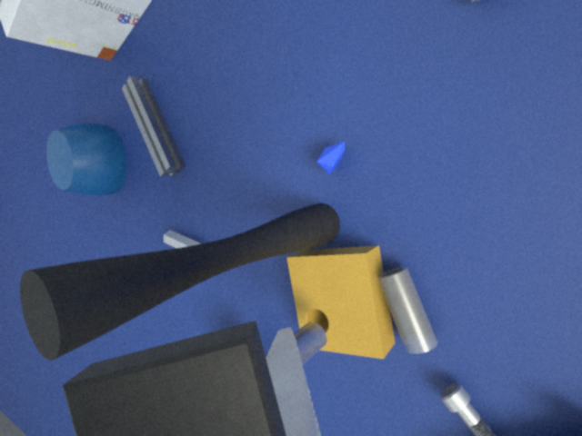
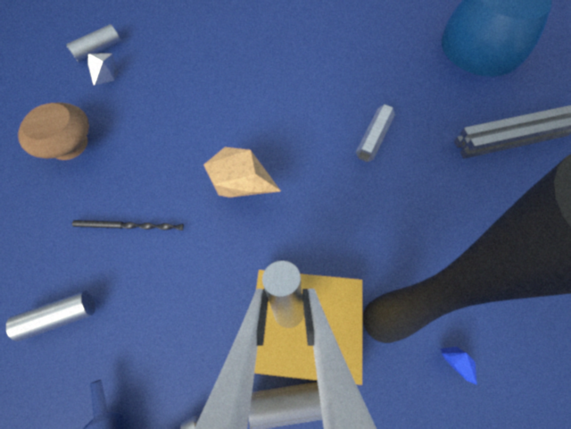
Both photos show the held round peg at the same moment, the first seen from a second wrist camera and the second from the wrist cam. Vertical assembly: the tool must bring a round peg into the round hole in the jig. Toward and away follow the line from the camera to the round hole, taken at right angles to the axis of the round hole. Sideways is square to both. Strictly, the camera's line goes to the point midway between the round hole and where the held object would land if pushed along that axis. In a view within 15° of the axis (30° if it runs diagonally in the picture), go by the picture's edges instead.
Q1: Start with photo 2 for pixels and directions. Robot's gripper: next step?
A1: Swing the round peg's back end 5 degrees right and 11 degrees toward the bottom of the picture, pivoting on its tip. Shift the round peg 10 mm toward the top of the picture. Then push it straight in.
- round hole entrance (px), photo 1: (317, 321)
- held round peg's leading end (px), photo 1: (316, 333)
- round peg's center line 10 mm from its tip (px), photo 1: (303, 344)
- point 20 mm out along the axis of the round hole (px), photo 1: (297, 336)
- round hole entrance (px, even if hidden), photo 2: (288, 297)
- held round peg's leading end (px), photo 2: (289, 312)
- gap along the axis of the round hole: 17 mm
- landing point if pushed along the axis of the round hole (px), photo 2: (288, 317)
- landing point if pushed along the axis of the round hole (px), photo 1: (331, 320)
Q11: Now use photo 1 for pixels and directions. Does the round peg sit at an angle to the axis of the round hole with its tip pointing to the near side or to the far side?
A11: near side
